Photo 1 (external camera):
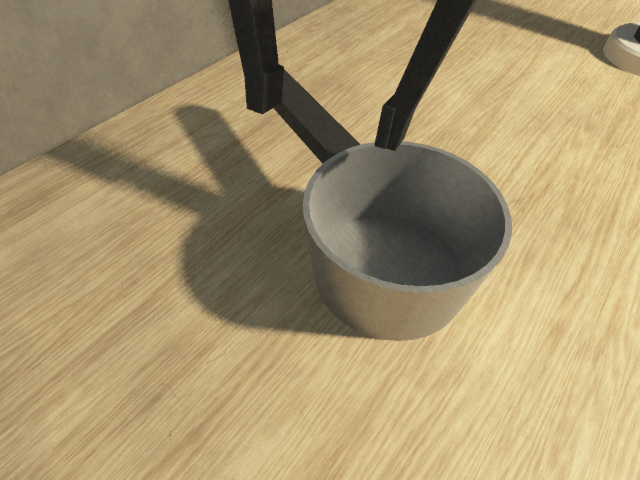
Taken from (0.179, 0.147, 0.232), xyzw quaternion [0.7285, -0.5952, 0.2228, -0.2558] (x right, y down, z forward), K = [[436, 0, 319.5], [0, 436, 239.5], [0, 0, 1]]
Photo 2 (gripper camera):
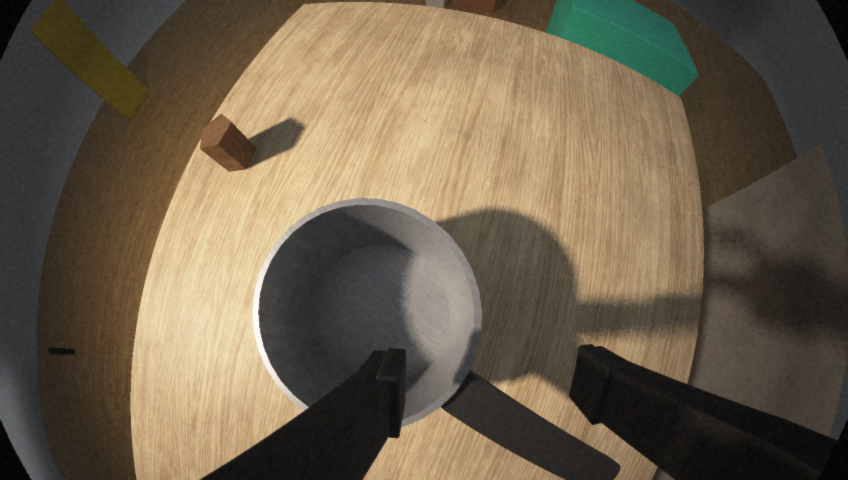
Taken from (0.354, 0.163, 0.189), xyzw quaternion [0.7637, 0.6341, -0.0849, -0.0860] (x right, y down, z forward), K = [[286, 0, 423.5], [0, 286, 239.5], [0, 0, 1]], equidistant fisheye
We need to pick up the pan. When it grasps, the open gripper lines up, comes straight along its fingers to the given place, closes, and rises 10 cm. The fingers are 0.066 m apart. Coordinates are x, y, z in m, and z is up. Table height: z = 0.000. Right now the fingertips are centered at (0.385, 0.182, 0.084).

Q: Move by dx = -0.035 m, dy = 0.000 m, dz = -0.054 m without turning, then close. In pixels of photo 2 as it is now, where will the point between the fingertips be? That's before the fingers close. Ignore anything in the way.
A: (462, 295)

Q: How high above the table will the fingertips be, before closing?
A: 0.029 m

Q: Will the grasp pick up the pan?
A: Yes.
